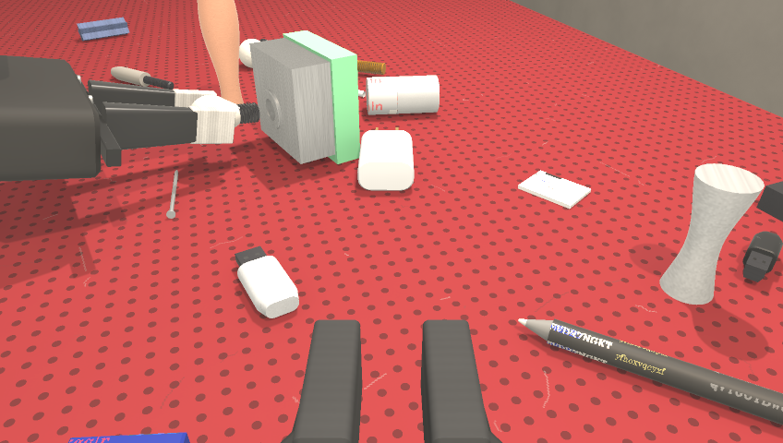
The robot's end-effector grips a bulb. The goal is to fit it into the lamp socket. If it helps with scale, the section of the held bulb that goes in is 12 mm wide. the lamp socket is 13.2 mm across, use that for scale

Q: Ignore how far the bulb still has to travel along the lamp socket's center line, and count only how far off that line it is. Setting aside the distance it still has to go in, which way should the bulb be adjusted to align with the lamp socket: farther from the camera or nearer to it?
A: Nearer
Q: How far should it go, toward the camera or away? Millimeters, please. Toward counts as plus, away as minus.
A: +3.0 mm
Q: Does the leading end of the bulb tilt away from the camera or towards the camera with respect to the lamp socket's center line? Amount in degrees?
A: 3.0 deg away
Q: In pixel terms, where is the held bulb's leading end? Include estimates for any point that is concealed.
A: (256, 112)
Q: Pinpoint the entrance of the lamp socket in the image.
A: (270, 109)
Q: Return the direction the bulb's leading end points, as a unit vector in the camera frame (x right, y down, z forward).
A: [0.82, -0.20, 0.53]
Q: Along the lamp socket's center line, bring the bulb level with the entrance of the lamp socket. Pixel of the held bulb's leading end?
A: (268, 109)
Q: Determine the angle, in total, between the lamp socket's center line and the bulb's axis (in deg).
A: 7.0
